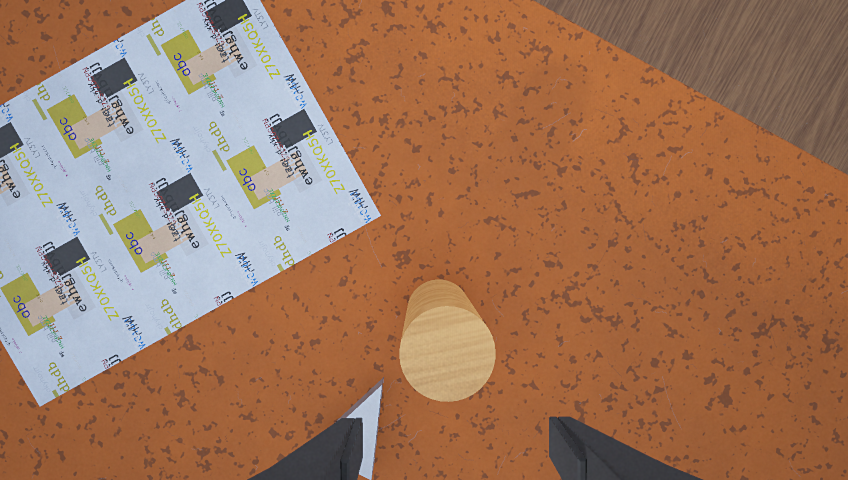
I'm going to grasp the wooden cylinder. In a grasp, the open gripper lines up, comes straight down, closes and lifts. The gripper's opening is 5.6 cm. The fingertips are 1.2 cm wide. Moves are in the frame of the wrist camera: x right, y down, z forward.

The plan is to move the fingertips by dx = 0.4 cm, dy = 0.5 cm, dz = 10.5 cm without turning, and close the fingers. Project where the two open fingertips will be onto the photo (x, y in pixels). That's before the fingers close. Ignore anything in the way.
[398, 357] and [500, 356]

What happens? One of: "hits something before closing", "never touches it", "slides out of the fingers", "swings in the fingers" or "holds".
holds

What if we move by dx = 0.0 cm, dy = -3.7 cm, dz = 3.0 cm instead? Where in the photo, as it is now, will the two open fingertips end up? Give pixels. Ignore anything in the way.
[374, 299] and [525, 298]

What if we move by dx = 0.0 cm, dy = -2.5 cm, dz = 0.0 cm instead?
[363, 354] and [548, 353]
